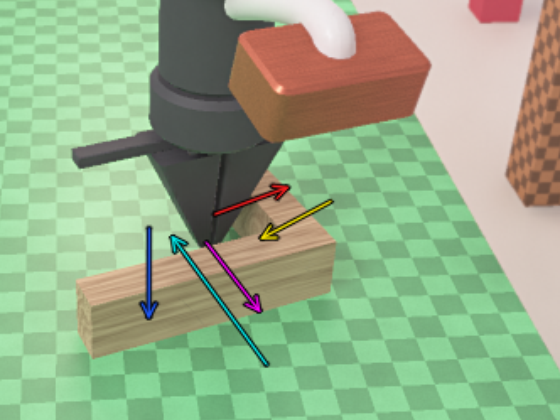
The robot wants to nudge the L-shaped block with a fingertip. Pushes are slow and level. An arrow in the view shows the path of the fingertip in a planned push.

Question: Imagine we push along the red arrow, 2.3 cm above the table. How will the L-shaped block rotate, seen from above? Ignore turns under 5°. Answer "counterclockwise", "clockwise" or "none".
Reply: clockwise
